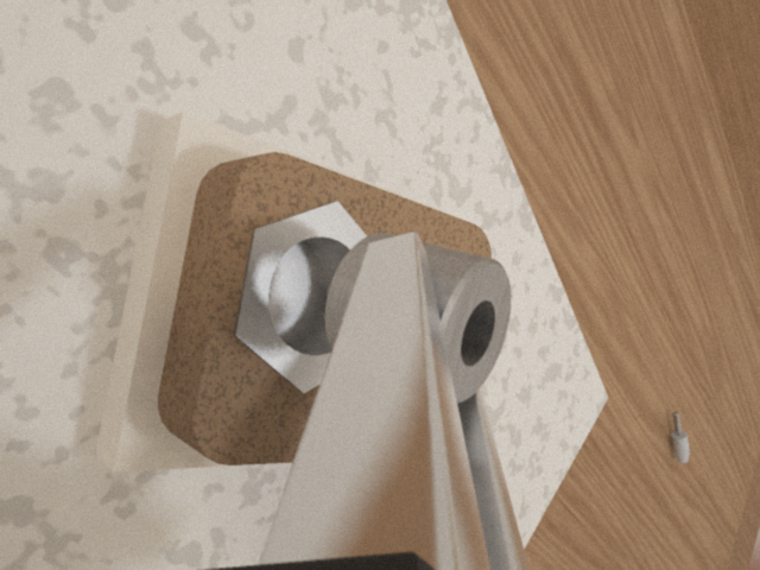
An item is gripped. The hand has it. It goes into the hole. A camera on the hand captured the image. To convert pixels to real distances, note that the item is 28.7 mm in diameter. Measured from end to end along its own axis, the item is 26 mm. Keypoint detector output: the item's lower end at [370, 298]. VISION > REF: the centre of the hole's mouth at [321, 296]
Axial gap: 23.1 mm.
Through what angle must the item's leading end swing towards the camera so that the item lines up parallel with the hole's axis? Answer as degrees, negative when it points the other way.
-14
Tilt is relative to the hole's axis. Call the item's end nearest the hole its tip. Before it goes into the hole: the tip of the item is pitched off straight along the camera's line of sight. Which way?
Toward the lens
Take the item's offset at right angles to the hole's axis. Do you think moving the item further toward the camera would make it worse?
Yes
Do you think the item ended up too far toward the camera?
Yes
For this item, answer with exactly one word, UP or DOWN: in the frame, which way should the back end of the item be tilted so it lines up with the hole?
UP
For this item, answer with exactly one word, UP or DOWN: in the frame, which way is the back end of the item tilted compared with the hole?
DOWN
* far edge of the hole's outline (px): [366, 302]
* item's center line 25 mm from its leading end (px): [472, 331]
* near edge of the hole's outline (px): [269, 289]
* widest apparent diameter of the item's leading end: 133 px
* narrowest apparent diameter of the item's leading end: 77 px
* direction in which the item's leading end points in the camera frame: [-0.78, -0.24, 0.57]
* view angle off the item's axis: 55°
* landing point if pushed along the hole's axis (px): [310, 290]
